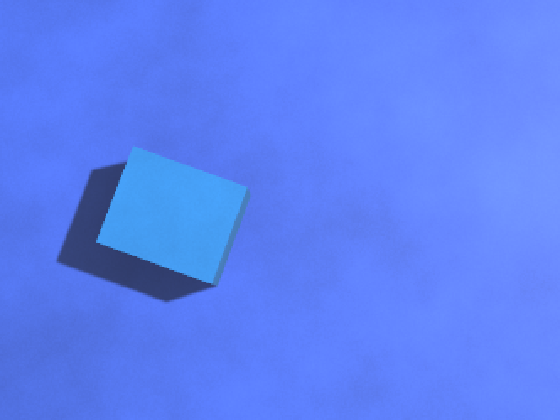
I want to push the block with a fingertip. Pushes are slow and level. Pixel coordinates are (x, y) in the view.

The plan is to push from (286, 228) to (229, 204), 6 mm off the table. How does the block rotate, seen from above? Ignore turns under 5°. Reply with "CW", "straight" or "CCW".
CCW
